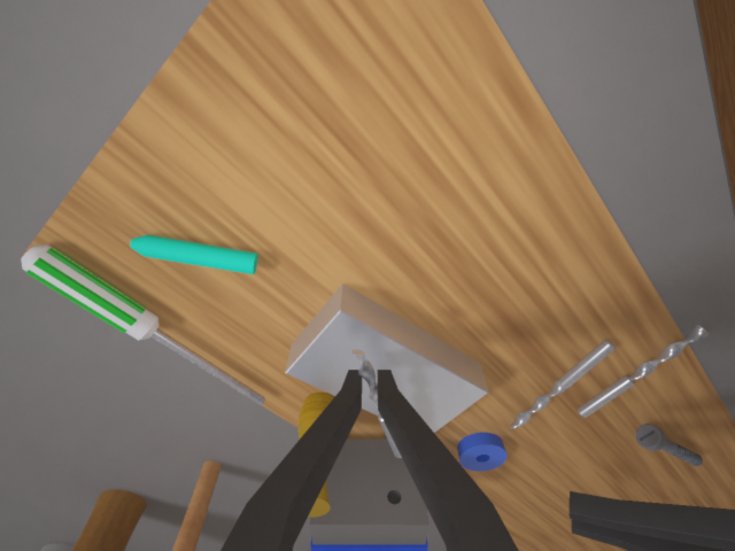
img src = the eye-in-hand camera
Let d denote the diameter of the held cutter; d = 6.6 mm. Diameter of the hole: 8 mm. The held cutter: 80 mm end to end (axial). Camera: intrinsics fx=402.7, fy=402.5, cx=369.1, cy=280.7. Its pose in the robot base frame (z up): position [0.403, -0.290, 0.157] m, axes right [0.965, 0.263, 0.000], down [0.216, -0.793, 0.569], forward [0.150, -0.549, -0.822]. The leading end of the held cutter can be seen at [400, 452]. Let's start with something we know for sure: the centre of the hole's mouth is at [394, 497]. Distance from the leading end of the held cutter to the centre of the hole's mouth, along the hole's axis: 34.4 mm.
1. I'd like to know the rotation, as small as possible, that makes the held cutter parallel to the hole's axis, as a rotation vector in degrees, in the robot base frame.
[-3, -1, -15]
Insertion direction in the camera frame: [0.00, 0.82, 0.57]
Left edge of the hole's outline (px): [387, 496]
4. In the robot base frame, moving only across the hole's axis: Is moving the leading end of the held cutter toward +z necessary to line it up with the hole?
Yes
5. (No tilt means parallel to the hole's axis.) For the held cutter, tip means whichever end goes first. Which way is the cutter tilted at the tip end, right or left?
Right
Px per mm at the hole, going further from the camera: 1.8
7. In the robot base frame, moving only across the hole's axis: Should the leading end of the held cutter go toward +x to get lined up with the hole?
No
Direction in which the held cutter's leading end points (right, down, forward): [0.26, 0.76, 0.60]
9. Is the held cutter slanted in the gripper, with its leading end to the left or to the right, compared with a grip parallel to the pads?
Right
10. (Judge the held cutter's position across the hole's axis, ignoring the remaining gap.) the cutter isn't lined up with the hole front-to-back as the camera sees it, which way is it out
back, away from the camera
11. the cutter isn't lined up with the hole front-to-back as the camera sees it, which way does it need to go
forward, toward the camera
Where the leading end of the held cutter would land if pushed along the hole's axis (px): [397, 487]
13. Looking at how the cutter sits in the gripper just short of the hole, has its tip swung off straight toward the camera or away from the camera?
Its tip has swung 6° away from the camera.
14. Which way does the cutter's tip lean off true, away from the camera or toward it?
Away
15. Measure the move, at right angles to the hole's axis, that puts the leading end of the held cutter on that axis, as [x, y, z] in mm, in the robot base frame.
[-2.0, -0.5, 5.2]
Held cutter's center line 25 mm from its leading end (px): [389, 426]
